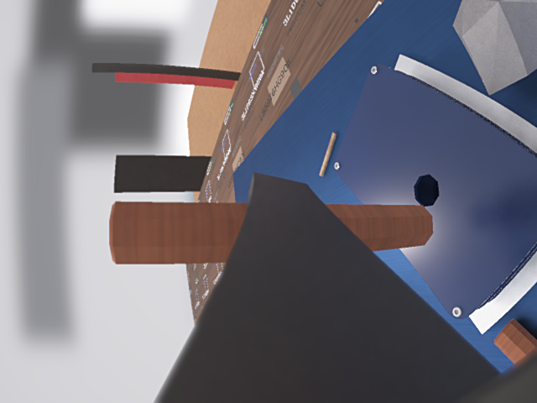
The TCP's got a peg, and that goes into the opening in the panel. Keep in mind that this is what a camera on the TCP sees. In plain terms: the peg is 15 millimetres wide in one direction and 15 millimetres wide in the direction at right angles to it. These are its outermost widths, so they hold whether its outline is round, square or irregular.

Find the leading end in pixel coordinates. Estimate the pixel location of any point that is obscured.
(419, 225)
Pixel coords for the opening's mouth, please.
(426, 190)
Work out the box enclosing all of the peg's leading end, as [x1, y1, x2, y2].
[406, 207, 432, 242]
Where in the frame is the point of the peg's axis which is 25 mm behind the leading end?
(371, 228)
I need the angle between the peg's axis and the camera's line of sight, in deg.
39.7
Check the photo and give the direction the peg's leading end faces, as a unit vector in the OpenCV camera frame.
[0.93, 0.01, 0.36]
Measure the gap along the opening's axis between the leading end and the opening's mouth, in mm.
28.3
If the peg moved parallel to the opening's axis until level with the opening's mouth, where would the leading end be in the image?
(454, 221)
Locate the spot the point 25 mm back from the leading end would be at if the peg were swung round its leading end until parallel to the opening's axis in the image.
(374, 230)
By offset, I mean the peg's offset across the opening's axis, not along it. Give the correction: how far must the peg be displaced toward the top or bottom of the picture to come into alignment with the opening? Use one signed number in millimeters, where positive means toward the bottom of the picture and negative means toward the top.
-14.7 mm
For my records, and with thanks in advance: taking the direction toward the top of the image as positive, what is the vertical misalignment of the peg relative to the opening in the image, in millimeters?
-14.7 mm
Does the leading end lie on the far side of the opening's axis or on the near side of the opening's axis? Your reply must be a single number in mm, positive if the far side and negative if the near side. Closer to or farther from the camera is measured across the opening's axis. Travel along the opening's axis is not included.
-15.9
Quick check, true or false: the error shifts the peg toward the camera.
True
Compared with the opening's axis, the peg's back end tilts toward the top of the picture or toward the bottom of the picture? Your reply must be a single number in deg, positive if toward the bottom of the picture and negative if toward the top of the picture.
-1.9
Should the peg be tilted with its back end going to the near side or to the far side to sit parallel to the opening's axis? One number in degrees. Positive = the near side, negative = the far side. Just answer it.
3.0
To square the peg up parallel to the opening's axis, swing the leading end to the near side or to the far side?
far side
